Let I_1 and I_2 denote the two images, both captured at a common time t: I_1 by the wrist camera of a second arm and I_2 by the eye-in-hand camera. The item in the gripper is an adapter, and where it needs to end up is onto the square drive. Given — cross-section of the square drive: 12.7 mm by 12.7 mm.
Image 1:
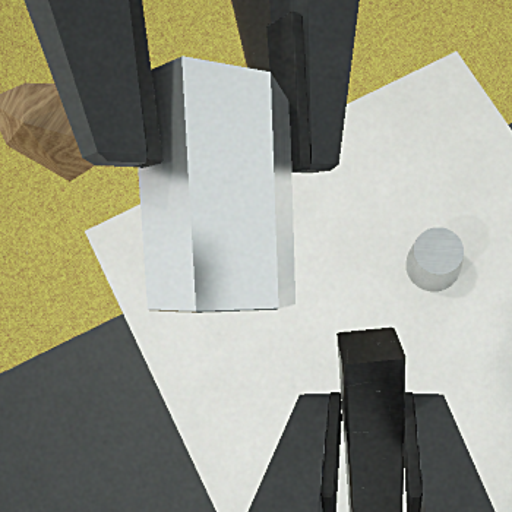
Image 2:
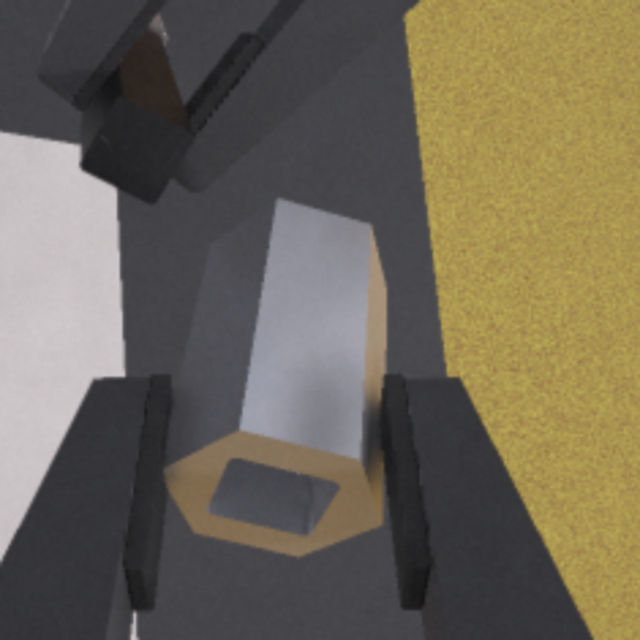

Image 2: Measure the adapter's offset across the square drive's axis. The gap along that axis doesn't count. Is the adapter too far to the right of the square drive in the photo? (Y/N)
Y

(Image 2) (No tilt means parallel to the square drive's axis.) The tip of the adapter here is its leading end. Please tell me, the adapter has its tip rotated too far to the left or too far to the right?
Too far to the right.

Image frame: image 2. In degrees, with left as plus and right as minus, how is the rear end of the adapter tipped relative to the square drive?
+20.3°

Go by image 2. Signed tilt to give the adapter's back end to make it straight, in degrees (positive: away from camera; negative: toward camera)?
-13.3°

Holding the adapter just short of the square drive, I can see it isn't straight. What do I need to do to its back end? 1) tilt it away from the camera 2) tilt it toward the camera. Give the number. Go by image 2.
2

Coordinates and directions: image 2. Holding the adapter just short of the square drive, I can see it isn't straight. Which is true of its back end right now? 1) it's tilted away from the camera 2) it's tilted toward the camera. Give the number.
1

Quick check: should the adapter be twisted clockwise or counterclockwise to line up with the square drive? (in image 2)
clockwise

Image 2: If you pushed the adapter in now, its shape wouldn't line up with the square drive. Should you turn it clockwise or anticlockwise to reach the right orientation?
Turn it clockwise.

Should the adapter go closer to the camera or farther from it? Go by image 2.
Closer

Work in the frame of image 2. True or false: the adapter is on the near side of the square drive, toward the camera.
False
